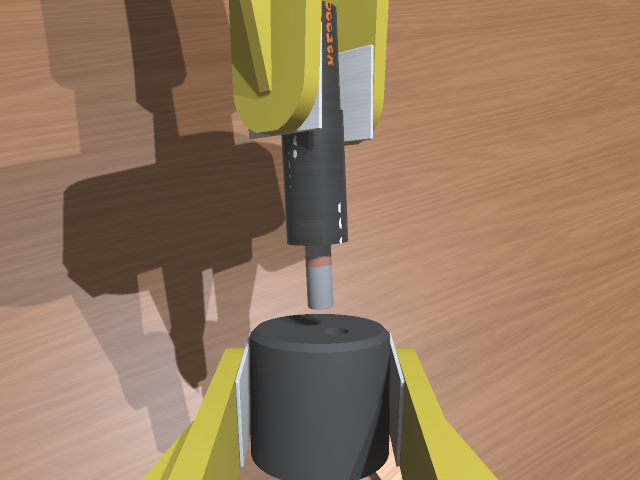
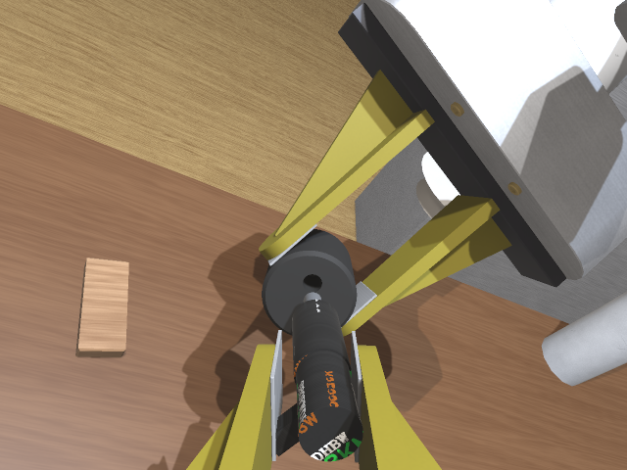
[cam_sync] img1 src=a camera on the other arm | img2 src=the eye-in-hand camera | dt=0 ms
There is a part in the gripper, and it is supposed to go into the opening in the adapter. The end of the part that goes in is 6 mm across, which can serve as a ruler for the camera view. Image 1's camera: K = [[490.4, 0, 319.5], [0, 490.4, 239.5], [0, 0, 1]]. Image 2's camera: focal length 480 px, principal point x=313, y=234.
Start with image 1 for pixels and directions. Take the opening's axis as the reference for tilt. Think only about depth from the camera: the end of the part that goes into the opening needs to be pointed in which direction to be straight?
Toward the camera
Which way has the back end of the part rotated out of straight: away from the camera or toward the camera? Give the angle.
Toward the camera, 3°
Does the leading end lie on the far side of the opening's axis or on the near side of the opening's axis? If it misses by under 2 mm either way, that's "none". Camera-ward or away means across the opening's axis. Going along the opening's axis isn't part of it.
far side
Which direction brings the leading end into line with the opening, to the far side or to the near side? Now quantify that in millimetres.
2.4 mm to the near side
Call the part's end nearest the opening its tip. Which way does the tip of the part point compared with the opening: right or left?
Right
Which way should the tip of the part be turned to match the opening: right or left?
Left
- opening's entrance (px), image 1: x=334, y=331
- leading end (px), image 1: x=320, y=306
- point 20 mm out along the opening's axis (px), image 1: x=334, y=243
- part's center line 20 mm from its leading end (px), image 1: x=316, y=220
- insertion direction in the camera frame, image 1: [0.00, 1.00, 0.06]
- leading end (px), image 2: x=312, y=300
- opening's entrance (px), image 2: x=312, y=283
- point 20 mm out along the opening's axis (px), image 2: x=311, y=308
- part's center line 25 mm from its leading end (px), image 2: x=317, y=336
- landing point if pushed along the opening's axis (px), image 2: x=312, y=294
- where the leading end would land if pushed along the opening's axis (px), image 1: x=320, y=328
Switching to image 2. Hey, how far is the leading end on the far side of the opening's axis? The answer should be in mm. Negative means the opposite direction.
+4.0
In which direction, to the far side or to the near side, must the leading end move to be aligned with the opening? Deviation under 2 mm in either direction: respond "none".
near side
